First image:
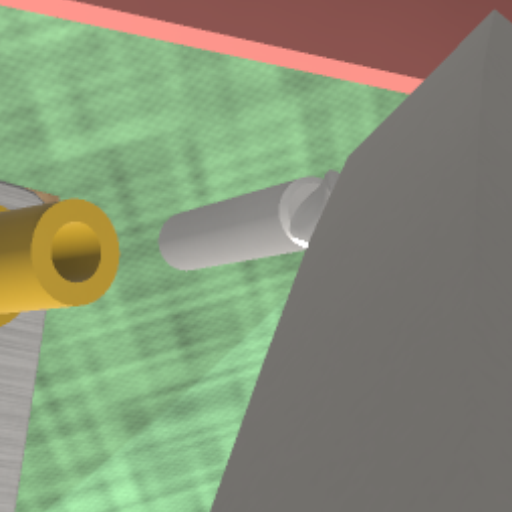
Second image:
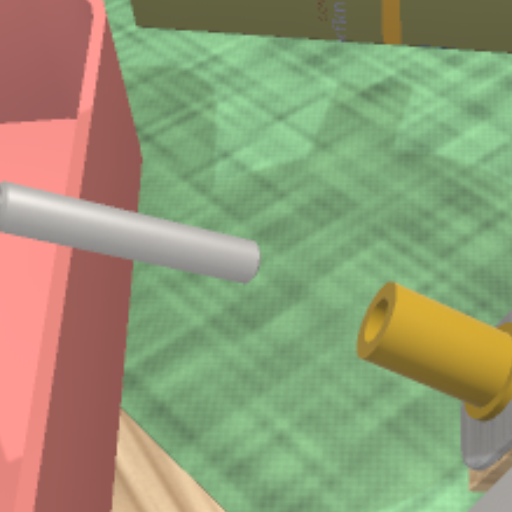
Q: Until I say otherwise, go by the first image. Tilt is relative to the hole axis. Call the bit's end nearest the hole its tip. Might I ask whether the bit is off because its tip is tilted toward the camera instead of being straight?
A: No

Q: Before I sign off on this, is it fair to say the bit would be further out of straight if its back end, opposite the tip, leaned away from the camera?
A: No

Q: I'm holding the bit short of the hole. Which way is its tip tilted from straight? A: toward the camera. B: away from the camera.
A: B
